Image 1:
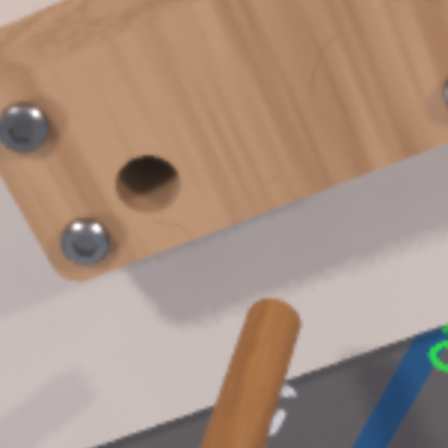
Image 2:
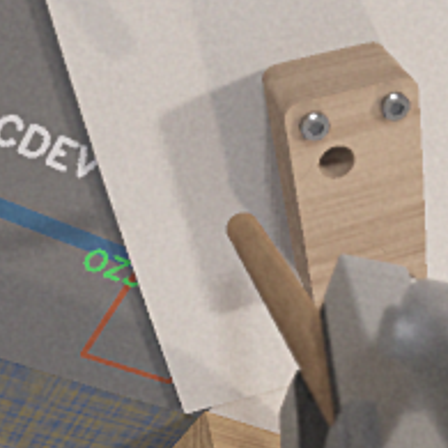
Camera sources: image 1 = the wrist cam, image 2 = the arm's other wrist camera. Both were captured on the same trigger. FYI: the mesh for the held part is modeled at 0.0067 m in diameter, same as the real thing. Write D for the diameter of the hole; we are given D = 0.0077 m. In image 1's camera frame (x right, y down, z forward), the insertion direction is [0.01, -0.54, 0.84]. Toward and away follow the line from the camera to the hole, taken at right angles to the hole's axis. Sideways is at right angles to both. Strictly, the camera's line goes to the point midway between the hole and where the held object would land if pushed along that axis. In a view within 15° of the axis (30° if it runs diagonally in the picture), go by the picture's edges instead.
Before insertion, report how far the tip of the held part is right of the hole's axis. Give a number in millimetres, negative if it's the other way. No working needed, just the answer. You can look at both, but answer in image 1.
14.0
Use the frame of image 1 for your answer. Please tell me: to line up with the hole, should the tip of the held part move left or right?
left
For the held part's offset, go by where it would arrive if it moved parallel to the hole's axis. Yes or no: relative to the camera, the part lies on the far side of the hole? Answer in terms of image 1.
Yes
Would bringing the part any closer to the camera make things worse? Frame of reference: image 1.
No
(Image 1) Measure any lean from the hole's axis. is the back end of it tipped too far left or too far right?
left
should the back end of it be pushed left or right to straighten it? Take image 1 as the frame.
right
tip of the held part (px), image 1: x=274, y=318
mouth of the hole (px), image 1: x=148, y=184
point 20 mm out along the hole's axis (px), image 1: x=147, y=276
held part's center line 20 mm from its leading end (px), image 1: x=238, y=428
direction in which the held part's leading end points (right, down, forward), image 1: [0.28, -0.58, 0.77]
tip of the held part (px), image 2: x=242, y=227
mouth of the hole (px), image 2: x=336, y=162
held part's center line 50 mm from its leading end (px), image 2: x=310, y=339
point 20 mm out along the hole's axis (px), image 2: x=370, y=217
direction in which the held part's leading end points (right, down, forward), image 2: [-0.21, -0.36, 0.91]
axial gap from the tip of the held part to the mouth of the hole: 3.3 mm
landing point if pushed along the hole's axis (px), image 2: x=239, y=218
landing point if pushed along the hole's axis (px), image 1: x=272, y=304
